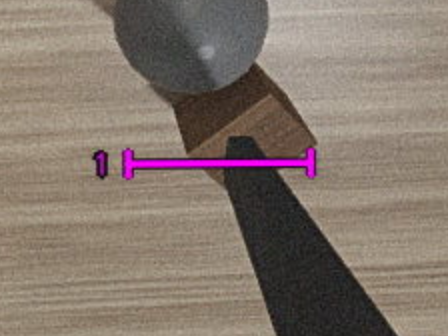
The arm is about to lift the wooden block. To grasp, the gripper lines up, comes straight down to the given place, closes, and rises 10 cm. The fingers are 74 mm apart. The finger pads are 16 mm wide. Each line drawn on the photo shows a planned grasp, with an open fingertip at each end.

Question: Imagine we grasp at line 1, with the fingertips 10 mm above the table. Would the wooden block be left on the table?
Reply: Yes.
